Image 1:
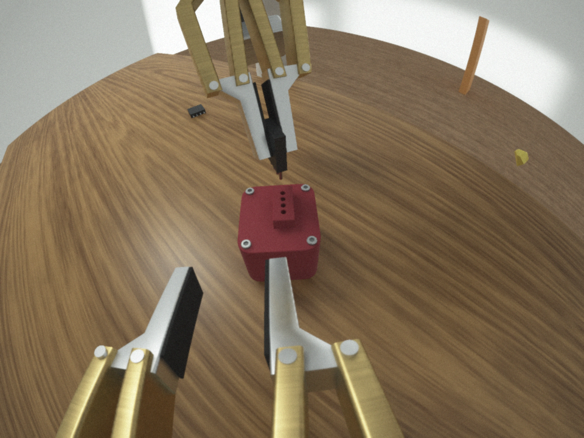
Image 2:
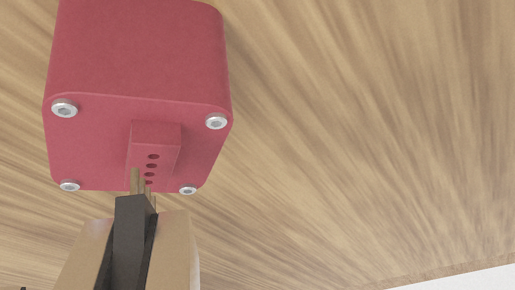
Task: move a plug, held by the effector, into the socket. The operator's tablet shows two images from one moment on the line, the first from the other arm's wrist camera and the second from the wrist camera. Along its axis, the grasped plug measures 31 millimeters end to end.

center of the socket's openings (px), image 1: (283, 201)
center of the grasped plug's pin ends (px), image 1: (276, 170)
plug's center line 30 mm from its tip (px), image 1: (272, 128)
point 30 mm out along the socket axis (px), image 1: (280, 162)
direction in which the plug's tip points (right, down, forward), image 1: [0.01, 0.61, 0.80]
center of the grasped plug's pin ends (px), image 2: (143, 184)
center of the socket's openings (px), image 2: (150, 170)
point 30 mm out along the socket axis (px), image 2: (149, 280)
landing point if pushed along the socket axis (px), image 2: (144, 141)
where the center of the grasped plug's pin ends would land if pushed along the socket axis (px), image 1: (277, 184)
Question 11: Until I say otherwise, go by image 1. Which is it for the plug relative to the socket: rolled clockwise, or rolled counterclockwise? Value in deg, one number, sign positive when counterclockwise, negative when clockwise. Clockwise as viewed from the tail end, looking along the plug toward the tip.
20
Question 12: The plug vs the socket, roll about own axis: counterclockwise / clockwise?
counterclockwise
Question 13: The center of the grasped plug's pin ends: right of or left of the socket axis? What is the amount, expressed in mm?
left, 2 mm
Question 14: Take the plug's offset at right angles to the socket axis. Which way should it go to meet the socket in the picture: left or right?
Right
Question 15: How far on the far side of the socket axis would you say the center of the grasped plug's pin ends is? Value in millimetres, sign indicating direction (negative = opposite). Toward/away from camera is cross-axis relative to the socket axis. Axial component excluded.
15
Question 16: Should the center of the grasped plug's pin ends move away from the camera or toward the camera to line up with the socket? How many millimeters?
toward, 15 mm
